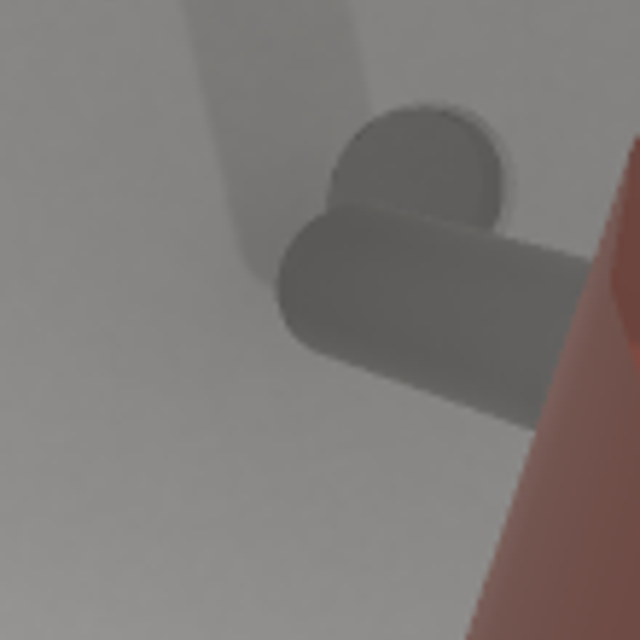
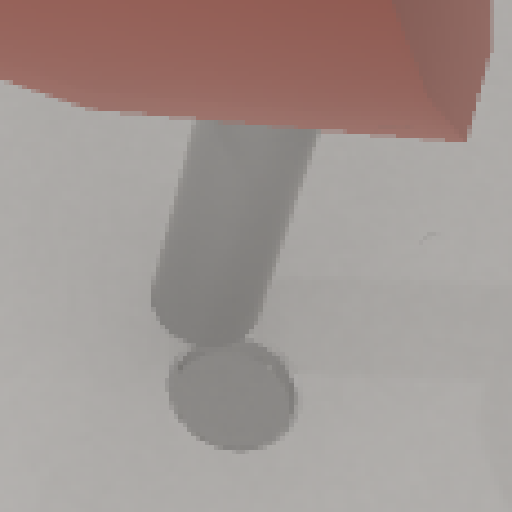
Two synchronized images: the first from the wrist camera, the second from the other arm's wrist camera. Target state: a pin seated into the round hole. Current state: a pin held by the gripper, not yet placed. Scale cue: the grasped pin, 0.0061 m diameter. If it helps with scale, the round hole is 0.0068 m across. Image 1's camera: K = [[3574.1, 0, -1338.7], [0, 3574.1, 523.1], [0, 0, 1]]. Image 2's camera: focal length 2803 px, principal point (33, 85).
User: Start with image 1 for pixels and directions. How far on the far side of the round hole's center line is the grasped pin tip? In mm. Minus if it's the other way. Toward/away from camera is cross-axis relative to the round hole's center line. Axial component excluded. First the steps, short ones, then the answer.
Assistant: Image 1: leading end at (347, 278), round hole at (420, 196)
Image 2: leading end at (204, 304), round hole at (234, 389)
Let g be the gap along the axis, d the offset away from image 1's camera, and s the offset downward in image 1
s ≈ 3.8 mm
In image 1 it looks -1.5 mm out along the axis: 0.45 g + 0.89 d - 0.02 s = -1.5
In image 2 it looks 3.9 mm out along the axis: 0.48 g - 0.85 d + 0.22 s = 3.9
Solving: g = 1.9 mm, d = -2.5 mm
Answer: -2.5

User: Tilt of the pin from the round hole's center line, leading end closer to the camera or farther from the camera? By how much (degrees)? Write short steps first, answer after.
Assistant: Leading end at (347, 278)
10 mm back along its center line: (475, 318)
If it were straight, that would be at (475, 318)
The difference has a component of 0.0 px farther from the camera
At about 26.98 px/mm, that's 0.0 / 26.98 = 0.0 mm
Its tail end leans asin(0.0 / 10) = 0° that way
Answer: 0°

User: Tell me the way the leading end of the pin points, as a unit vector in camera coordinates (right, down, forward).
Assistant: [0.00, -0.21, 0.98]

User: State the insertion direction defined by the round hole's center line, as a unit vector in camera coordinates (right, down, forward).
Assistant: [0.00, -0.21, 0.98]

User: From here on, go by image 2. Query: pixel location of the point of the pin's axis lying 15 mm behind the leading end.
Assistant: (246, 160)

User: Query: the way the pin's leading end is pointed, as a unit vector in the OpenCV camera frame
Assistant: [-0.09, 0.55, 0.83]

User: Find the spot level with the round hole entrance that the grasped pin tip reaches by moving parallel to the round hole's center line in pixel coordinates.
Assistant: (199, 321)

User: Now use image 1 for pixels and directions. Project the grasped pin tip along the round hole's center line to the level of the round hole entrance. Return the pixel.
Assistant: (325, 271)
